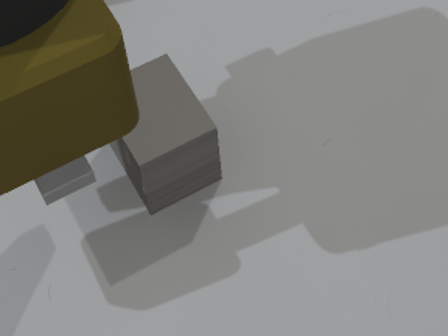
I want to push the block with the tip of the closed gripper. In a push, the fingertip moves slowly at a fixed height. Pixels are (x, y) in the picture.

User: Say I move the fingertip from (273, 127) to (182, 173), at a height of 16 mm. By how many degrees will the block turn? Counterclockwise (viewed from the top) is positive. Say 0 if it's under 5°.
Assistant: -35
